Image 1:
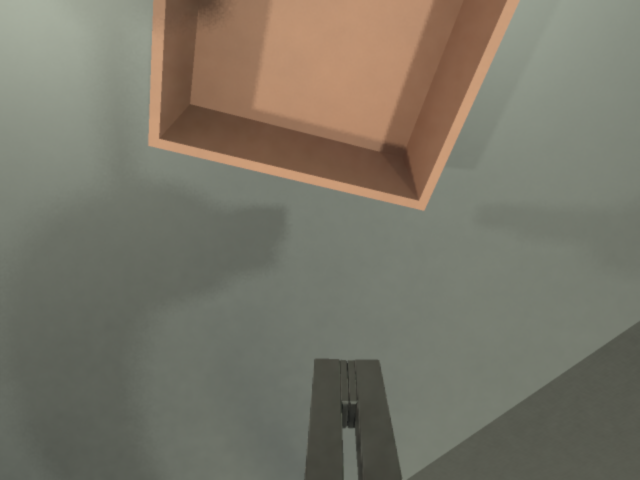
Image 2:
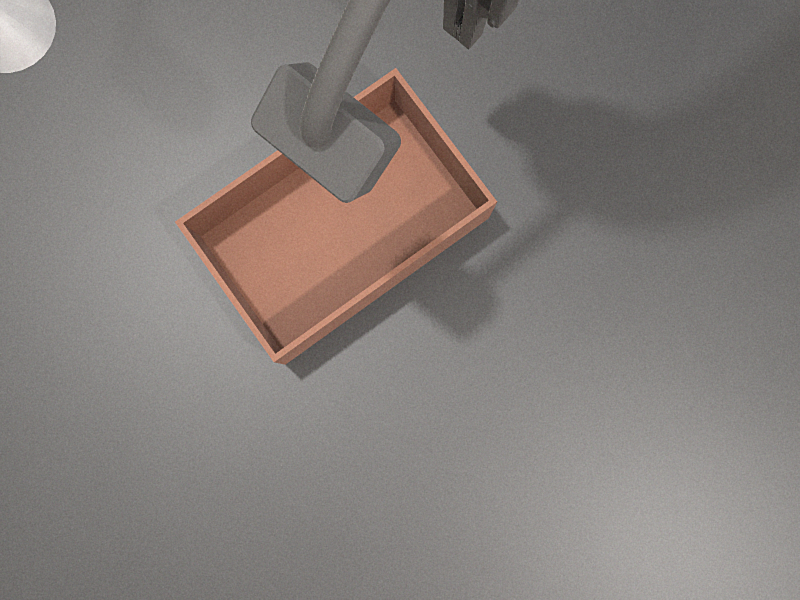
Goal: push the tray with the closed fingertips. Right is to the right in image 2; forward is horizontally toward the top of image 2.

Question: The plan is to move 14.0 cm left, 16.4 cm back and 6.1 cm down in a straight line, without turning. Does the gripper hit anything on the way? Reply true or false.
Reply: false
